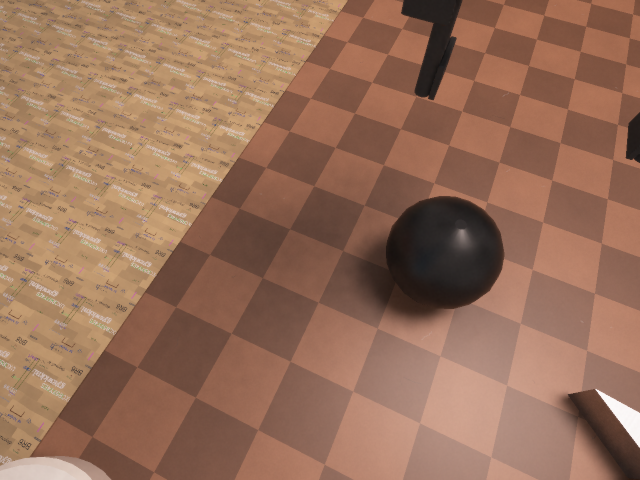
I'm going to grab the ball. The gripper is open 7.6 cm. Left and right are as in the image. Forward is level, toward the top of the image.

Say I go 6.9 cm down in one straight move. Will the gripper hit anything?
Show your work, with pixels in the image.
Path of the gripper's tip: (529, 112) to (470, 203)
Height above the table: 11.5 cm to 4.7 cm
Nothing is in the way.
Answer: No.
